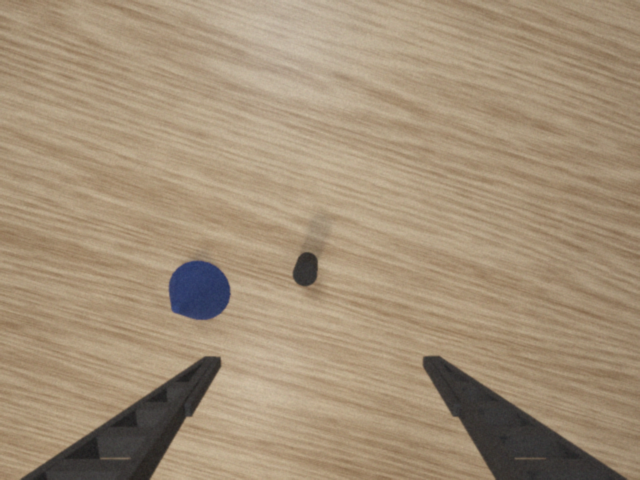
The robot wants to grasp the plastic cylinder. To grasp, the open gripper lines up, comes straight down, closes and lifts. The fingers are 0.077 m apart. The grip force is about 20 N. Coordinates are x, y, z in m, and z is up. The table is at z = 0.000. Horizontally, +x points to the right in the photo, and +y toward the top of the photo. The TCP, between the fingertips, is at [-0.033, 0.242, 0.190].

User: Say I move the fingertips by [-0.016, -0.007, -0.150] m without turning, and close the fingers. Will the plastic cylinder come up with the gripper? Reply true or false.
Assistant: true

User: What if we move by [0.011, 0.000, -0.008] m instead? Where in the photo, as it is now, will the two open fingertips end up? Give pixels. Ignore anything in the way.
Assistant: [256, 349] and [442, 348]

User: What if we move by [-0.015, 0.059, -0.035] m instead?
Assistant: [209, 203] and [370, 202]

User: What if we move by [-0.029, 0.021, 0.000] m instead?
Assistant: [142, 308] and [348, 308]

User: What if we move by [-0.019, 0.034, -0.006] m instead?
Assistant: [174, 270] and [372, 270]
